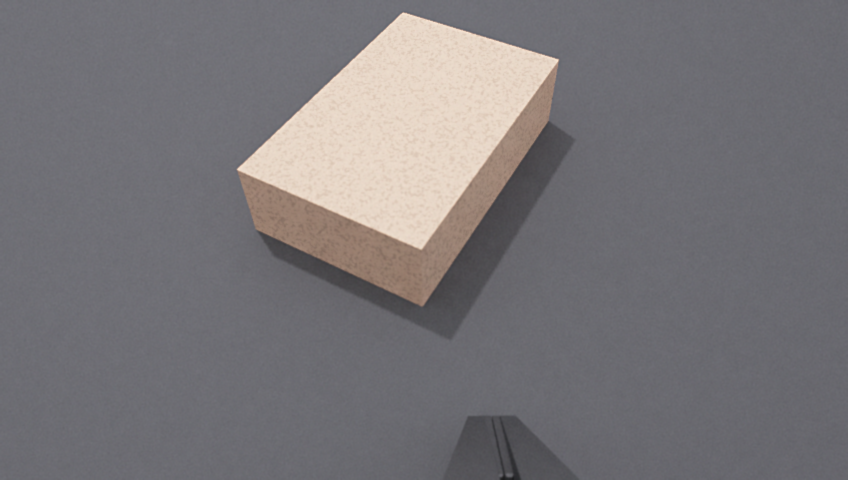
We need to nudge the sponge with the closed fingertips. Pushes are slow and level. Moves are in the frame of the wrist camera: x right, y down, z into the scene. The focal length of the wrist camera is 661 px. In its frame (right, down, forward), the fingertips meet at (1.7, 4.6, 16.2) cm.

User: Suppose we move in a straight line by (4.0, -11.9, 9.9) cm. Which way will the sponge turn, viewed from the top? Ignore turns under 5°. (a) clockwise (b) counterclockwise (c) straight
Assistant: c

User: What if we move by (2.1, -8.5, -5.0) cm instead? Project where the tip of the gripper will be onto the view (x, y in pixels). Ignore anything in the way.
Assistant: (644, 12)
